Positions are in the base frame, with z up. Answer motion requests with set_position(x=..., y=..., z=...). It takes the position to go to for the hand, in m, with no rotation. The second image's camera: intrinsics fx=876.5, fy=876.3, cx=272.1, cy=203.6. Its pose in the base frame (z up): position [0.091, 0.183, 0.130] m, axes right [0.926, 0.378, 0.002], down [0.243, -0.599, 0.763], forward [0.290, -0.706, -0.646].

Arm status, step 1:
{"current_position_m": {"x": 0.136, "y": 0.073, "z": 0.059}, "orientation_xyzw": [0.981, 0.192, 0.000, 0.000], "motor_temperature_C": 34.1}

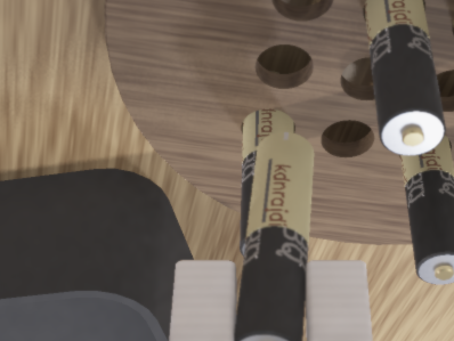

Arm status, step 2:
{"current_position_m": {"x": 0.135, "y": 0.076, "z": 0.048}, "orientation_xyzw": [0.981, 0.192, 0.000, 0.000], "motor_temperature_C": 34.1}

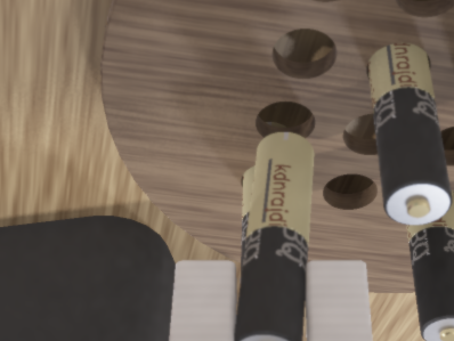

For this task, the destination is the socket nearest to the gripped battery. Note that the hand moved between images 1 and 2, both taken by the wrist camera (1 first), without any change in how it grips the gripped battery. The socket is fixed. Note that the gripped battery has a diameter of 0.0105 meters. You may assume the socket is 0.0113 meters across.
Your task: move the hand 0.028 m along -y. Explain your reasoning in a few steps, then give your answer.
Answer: Now at {"x": 0.135, "y": 0.076, "z": 0.048}
Move by {"x": 0.000, "y": -0.028, "z": 0.000}
x: 0.135 + 0.000 = 0.135
y: 0.076 - 0.028 = 0.048
z: 0.048 + 0.000 = 0.048
So: set_position(x=0.135, y=0.048, z=0.048)

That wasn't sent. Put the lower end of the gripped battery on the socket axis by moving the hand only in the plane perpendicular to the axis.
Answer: set_position(x=0.135, y=0.077, z=0.048)

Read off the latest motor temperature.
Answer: 34.1 C
